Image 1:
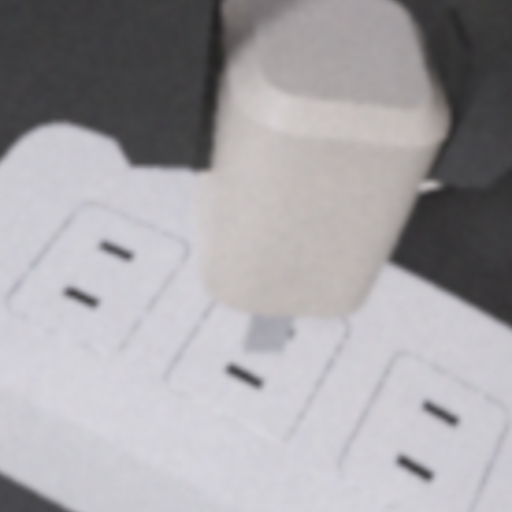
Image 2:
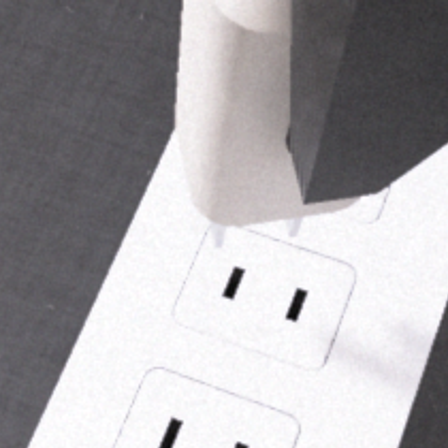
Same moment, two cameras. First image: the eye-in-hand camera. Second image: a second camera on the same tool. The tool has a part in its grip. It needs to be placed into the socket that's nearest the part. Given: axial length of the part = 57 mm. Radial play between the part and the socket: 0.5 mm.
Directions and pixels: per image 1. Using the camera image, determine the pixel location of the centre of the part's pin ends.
(259, 316)
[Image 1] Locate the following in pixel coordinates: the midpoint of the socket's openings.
(260, 350)
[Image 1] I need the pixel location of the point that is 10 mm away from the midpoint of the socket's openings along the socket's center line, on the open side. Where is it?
(267, 319)
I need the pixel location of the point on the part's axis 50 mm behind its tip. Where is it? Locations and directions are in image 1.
(326, 82)
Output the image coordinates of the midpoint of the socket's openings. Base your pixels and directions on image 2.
(265, 293)
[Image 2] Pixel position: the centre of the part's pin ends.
(251, 227)
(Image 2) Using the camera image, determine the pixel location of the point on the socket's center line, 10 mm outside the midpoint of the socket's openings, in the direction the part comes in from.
(274, 264)
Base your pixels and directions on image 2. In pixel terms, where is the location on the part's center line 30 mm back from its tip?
(284, 97)
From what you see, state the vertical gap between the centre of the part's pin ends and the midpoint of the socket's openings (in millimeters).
17.8 mm
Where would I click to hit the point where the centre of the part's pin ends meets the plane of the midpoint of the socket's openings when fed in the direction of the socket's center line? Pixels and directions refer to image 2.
(237, 284)
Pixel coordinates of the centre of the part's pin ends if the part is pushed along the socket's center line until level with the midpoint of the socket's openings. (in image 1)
(246, 373)
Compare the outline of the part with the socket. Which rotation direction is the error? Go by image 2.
Counterclockwise
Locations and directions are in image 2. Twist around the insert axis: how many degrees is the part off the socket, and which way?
31°, counterclockwise
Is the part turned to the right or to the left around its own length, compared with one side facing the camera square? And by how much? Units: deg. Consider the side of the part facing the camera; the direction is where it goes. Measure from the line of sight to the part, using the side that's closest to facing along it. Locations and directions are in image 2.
right, 23 deg
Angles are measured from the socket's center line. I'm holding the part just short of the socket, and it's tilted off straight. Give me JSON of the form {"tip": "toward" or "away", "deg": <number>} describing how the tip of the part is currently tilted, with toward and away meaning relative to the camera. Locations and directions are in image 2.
{"tip": "away", "deg": 3}
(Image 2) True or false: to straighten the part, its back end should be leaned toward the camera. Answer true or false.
false
